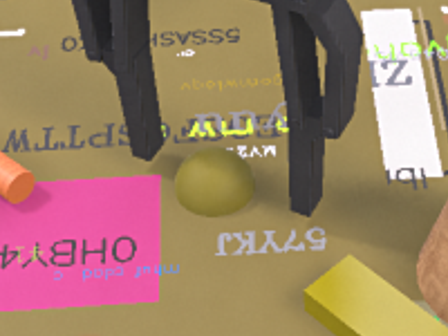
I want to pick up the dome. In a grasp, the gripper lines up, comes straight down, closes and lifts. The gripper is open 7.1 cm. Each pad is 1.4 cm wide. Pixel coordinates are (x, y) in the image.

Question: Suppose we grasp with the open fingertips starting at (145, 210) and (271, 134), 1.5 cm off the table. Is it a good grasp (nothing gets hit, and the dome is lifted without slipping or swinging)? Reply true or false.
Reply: false
